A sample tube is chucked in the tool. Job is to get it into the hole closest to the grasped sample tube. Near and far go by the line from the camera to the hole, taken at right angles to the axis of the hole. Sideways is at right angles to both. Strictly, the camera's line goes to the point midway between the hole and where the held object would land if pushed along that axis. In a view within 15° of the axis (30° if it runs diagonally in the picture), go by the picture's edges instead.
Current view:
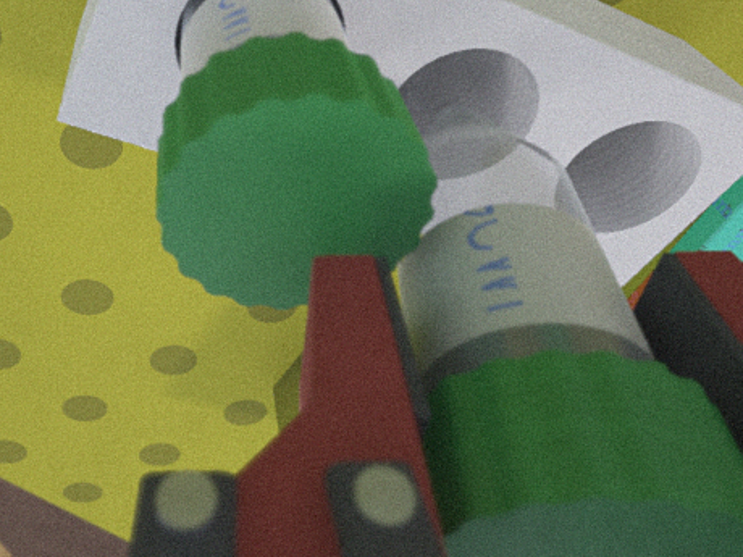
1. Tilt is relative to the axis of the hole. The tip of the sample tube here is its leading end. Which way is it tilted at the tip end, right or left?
right

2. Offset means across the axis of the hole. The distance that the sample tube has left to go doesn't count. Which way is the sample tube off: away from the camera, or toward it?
toward

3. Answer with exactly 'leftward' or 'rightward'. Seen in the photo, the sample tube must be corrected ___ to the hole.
rightward

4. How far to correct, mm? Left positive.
-1.1 mm

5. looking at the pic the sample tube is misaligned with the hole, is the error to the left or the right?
to the left
